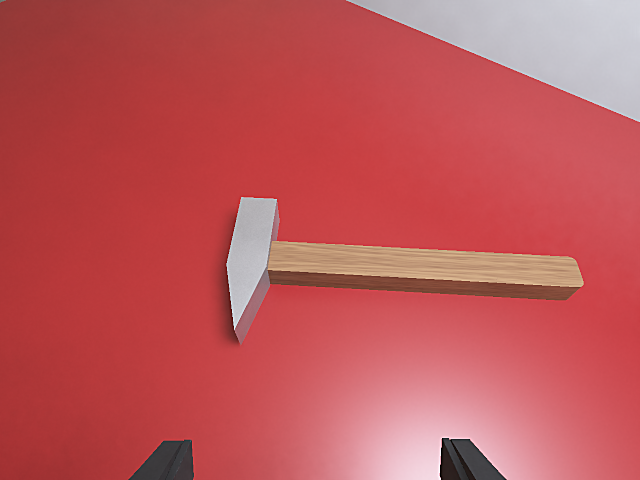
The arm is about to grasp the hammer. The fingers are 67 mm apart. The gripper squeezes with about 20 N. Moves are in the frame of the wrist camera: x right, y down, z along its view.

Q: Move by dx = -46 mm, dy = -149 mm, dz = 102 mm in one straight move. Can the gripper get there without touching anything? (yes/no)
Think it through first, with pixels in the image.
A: Path of the gripper's tip: (317, 456) to (230, 66)
Height above the table: 109 mm to 109 mm
Nothing is in the way.
Answer: yes
